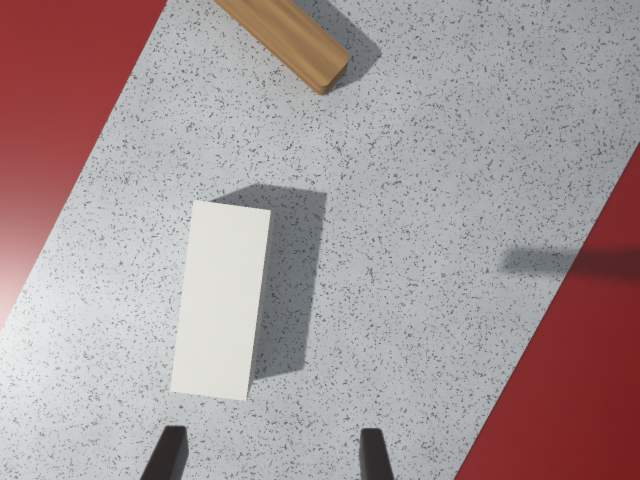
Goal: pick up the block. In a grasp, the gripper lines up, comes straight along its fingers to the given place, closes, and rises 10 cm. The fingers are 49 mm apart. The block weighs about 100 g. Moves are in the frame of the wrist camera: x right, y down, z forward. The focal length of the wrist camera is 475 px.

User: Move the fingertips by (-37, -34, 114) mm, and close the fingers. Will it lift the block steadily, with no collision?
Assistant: Yes

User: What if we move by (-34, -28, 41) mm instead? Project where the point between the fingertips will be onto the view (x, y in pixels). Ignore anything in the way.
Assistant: (192, 320)

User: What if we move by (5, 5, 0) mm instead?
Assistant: (291, 460)

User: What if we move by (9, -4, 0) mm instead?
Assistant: (305, 427)

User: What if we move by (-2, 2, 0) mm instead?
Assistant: (265, 449)
